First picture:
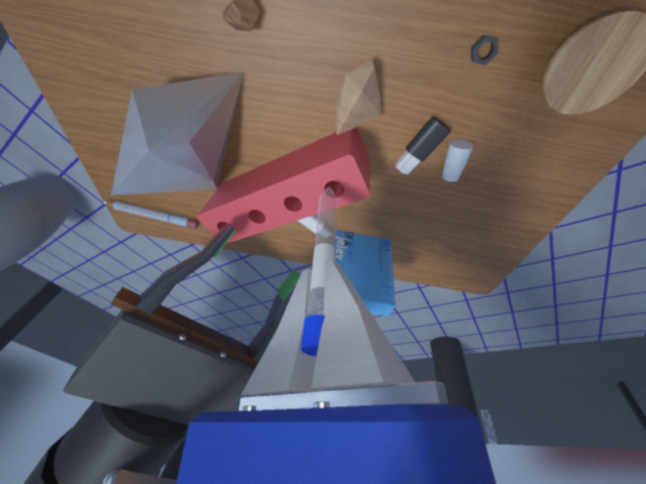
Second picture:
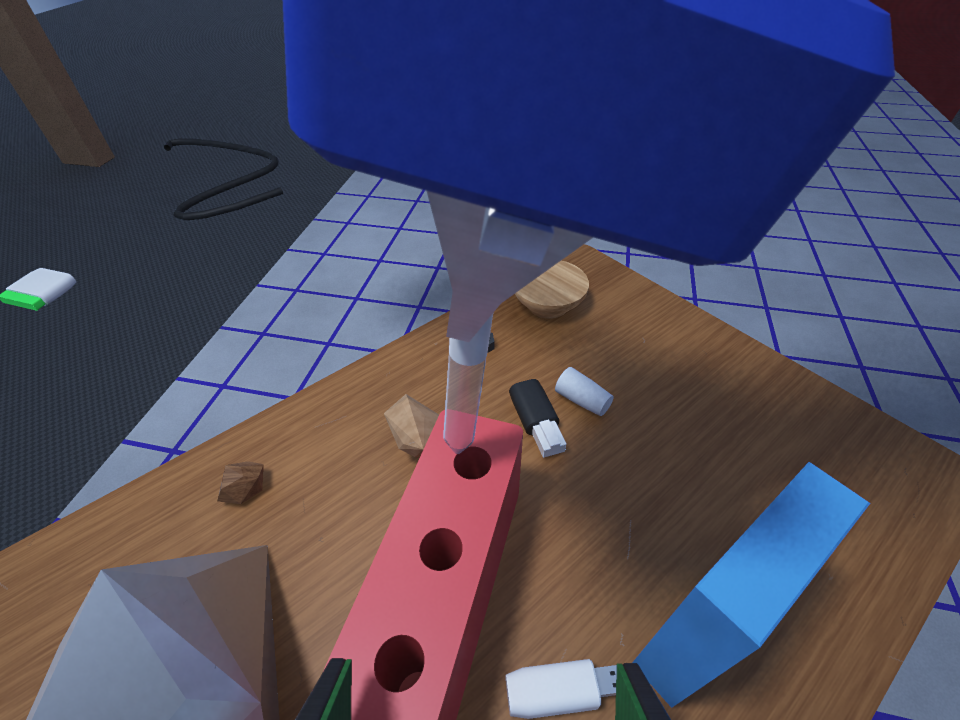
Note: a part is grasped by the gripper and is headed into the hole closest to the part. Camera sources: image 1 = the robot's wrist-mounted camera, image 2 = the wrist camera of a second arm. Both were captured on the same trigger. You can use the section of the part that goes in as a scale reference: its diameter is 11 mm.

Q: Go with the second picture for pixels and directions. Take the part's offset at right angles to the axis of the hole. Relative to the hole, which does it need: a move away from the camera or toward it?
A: toward
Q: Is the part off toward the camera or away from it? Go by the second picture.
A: away
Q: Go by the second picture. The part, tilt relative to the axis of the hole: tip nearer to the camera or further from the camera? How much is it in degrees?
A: Further, 1°
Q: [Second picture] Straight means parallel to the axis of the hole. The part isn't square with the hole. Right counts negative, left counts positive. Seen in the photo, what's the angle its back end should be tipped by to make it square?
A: 6°
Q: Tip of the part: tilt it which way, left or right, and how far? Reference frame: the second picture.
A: 6° to the right
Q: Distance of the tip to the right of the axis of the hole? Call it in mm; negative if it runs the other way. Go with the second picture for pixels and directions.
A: -5.2
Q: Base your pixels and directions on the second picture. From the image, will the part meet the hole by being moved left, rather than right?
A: No
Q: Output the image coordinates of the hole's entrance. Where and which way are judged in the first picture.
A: (334, 189)
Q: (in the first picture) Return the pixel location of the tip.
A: (328, 188)
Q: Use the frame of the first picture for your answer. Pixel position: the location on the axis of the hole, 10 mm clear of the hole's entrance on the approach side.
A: (332, 197)
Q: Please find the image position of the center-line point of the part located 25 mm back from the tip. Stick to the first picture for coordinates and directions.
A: (327, 214)
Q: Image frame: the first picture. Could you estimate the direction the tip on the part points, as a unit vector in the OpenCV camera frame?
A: [0.06, -0.76, 0.65]
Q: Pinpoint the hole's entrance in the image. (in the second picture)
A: (472, 462)
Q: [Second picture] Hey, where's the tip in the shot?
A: (457, 450)
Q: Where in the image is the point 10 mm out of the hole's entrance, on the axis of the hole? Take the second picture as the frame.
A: (471, 447)
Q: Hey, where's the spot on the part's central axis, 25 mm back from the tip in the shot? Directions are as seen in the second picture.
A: (461, 409)
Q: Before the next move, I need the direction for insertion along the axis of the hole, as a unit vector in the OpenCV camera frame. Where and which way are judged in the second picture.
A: [0.02, 0.69, 0.73]
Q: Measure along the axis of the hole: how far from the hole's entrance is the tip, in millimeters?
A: 6.5 mm
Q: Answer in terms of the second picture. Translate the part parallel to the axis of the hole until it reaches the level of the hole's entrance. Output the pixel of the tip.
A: (458, 460)
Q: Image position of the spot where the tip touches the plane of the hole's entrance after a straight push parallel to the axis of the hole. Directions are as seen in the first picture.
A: (330, 183)
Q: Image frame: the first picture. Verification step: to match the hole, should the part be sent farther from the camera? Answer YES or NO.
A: YES
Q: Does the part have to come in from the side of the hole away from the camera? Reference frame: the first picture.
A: No
